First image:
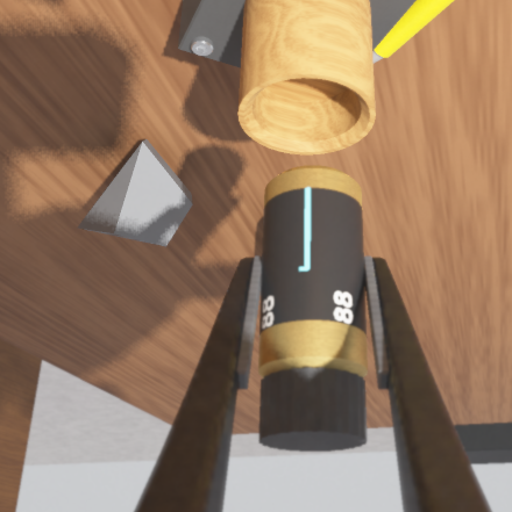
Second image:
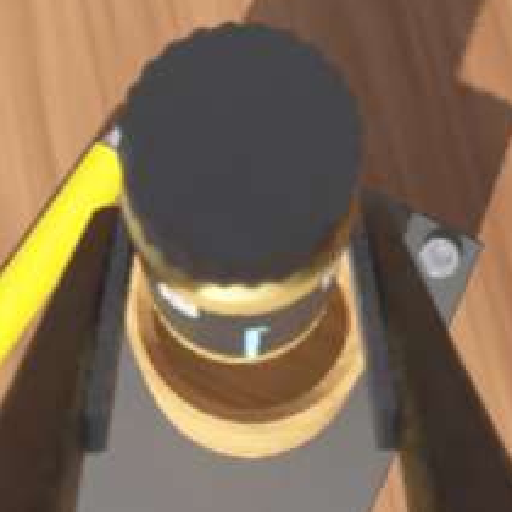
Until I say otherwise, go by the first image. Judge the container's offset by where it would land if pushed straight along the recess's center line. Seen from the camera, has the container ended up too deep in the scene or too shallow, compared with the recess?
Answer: Too deep
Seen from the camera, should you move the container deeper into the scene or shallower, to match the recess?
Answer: Shallower
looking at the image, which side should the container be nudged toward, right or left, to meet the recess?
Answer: left
